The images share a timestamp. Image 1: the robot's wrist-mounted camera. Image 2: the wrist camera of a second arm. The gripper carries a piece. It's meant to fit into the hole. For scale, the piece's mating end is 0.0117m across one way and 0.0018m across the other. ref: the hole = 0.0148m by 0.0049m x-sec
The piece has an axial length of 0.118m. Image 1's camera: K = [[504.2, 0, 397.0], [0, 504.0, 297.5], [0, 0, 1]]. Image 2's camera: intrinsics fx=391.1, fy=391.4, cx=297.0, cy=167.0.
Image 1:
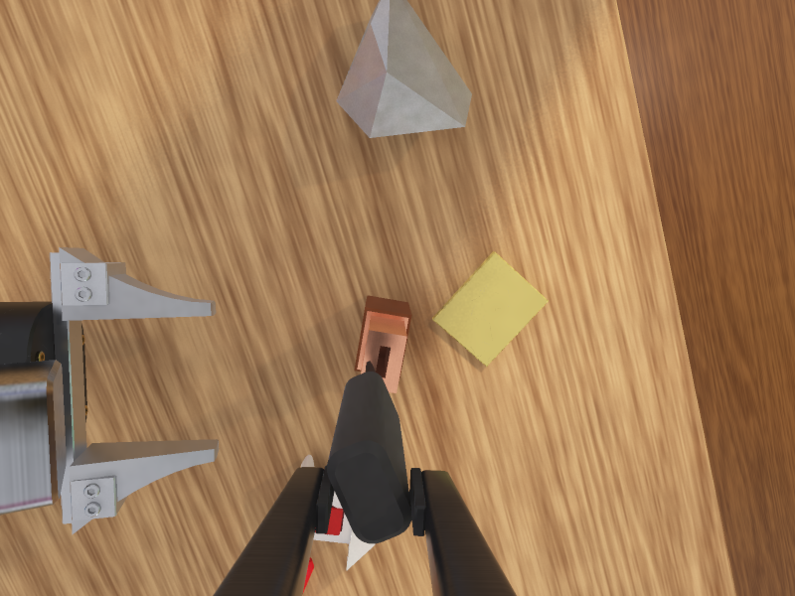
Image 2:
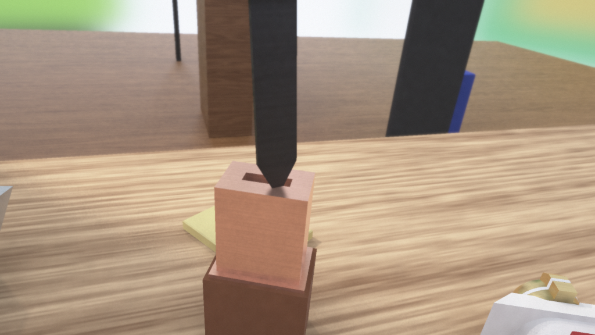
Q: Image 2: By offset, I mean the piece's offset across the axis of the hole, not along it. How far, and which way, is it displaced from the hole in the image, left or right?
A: 3.1 mm right
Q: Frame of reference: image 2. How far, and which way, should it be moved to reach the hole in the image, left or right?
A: 3.1 mm left
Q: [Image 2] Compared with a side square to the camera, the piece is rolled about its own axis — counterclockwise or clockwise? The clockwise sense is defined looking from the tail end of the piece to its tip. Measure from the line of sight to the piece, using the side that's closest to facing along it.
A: counterclockwise
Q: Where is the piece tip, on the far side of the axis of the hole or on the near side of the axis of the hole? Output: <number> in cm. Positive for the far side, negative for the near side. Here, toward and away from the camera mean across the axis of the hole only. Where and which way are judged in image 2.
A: -0.43
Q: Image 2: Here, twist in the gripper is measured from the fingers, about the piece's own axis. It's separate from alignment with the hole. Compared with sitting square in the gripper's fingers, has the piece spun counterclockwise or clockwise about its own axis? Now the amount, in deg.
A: counterclockwise, 25°
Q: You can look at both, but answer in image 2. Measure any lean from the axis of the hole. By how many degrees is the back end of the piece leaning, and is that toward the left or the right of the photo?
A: 4°, toward the left.
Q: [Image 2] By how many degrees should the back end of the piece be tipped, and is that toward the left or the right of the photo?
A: 4°, toward the right.
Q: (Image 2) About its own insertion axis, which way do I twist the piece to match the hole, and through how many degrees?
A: Clockwise, through 32 degrees.
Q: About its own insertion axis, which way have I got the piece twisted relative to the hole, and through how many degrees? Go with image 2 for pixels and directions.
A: Counterclockwise, through 32 degrees.
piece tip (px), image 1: (373, 369)
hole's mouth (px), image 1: (382, 362)
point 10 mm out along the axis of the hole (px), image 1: (382, 368)
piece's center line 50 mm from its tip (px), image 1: (372, 402)
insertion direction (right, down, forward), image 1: [-0.03, -0.17, 0.98]
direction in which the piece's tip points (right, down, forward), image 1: [-0.04, -0.10, 0.99]
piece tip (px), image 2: (277, 186)
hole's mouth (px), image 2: (267, 179)
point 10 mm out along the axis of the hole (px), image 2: (268, 149)
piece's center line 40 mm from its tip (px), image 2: (274, 47)
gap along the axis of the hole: 0.03 cm
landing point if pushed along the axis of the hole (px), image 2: (277, 187)
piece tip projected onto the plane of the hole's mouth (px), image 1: (373, 368)
